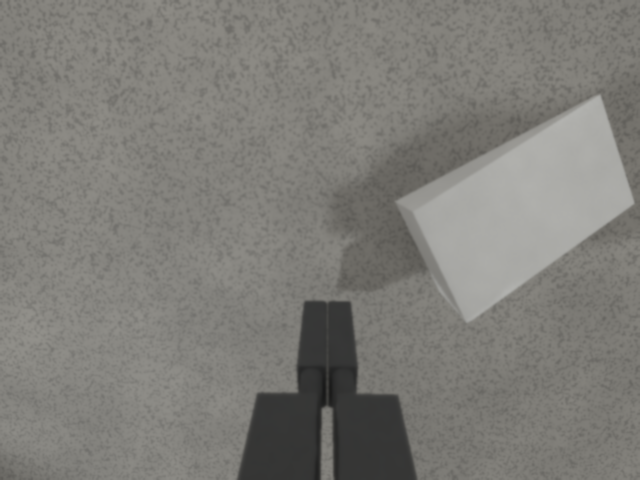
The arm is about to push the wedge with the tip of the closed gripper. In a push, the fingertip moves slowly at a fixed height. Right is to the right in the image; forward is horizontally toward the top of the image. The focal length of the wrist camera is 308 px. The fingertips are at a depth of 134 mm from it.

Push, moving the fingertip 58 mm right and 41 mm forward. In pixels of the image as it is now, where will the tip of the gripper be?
(474, 227)

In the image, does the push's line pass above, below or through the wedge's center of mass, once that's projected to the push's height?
Above it

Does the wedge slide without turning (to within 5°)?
No.
